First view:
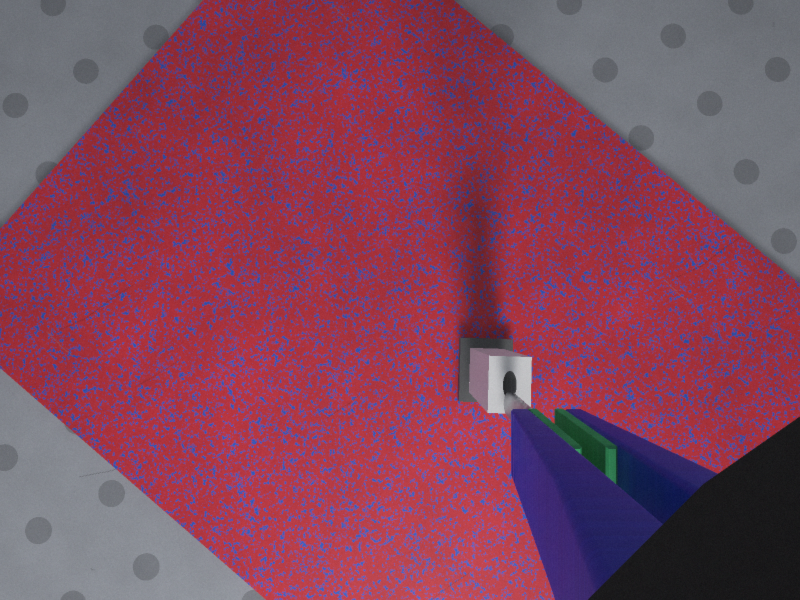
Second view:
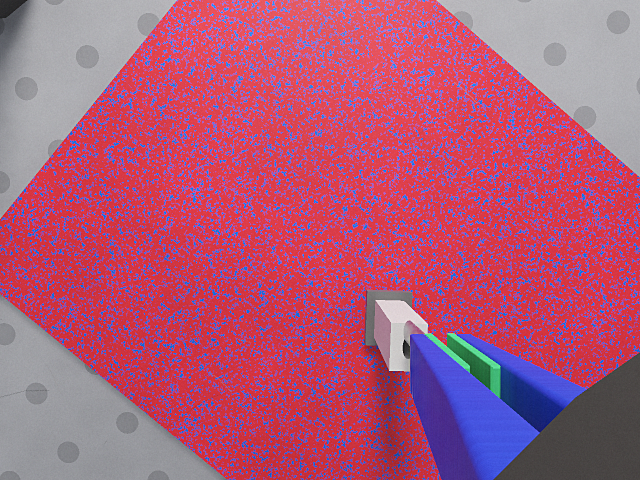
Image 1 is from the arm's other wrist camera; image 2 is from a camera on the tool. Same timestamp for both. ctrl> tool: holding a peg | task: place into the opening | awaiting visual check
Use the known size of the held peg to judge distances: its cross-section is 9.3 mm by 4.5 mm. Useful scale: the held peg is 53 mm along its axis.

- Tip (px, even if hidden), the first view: [510, 404]
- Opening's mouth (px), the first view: [509, 384]
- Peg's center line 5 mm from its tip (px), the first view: [513, 407]
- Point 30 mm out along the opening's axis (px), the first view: [532, 398]
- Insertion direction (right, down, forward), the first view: [0.00, 0.04, 1.00]
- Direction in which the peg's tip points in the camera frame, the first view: [0.00, 0.00, 1.00]
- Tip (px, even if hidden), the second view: [408, 331]
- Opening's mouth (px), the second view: [408, 347]
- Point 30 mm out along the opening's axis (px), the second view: [427, 374]
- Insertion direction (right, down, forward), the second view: [0.00, -0.04, 1.00]
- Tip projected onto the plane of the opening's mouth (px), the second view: [408, 331]
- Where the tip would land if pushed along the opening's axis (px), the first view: [509, 403]

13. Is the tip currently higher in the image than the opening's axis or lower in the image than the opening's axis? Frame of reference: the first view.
Lower

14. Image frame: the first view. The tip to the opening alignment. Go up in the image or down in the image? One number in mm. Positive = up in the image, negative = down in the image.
6

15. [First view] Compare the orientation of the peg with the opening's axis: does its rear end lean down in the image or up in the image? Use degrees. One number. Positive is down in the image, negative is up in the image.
2

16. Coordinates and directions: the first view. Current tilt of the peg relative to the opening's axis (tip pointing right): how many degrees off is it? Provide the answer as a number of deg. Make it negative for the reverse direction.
0

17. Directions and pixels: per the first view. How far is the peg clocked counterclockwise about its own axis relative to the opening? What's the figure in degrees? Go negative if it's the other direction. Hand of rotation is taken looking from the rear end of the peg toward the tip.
2
